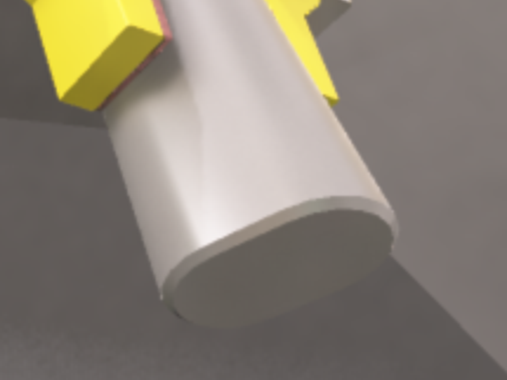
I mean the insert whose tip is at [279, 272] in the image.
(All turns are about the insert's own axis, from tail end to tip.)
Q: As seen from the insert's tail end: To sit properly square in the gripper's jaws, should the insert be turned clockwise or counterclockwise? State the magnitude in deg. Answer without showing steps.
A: Clockwise, 26 deg

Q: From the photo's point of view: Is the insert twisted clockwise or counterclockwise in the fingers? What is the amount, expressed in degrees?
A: Clockwise, 26 deg

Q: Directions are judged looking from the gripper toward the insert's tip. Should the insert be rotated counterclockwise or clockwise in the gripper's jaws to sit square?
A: Clockwise

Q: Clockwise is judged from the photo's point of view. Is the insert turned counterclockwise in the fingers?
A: No
